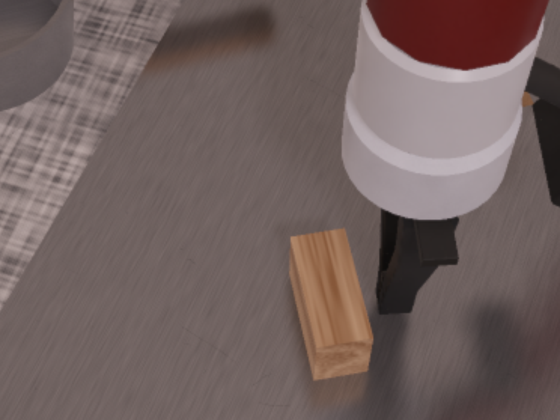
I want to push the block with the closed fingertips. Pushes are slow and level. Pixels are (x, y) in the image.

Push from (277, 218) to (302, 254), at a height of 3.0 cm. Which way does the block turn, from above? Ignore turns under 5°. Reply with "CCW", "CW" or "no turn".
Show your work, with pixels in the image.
In the image, it goes mostly down.
The center of mass is at (329, 304). Projected to the push's height, it's at (330, 294).
The push's line passes through the center of mass.
Pushing down, through the center of mass, slides it with almost no turn.
Answer: no turn
